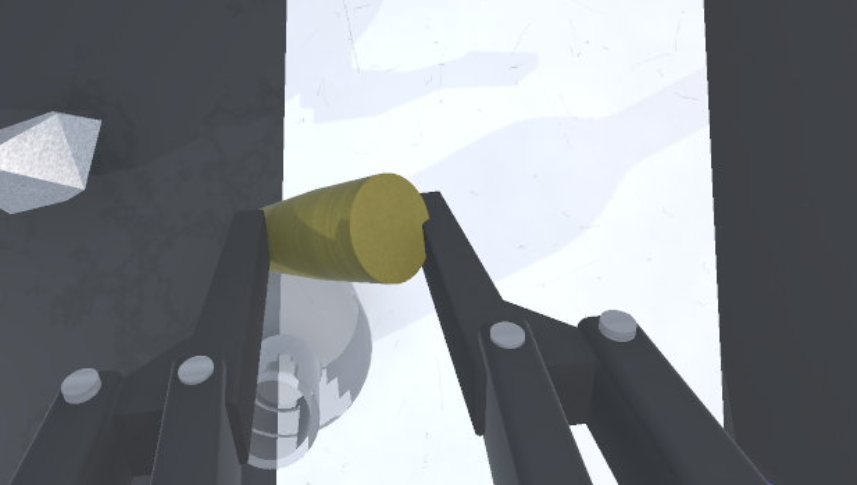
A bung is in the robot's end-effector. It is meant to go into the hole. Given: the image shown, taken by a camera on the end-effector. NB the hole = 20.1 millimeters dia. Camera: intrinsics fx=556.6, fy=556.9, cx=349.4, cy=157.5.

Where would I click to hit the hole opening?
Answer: [271, 419]

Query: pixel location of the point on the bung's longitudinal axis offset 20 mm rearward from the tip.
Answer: [322, 233]

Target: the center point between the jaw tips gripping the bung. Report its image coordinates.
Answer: [340, 225]

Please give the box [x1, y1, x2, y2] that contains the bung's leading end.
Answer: [243, 206, 299, 271]

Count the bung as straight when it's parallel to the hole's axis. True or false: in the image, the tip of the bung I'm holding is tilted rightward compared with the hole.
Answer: False

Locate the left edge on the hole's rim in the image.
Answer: [233, 420]

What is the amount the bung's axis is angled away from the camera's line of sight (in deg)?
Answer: 32

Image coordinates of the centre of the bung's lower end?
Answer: [272, 238]

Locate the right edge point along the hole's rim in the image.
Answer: [310, 419]

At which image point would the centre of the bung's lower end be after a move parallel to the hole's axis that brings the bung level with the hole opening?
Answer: [277, 235]

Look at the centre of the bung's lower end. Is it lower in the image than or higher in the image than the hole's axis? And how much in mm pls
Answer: 48 mm higher

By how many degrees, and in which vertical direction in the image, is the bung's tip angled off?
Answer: 5° down

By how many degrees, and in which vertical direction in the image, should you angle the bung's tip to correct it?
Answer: 5° up

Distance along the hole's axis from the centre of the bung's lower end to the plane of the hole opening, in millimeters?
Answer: 17 mm
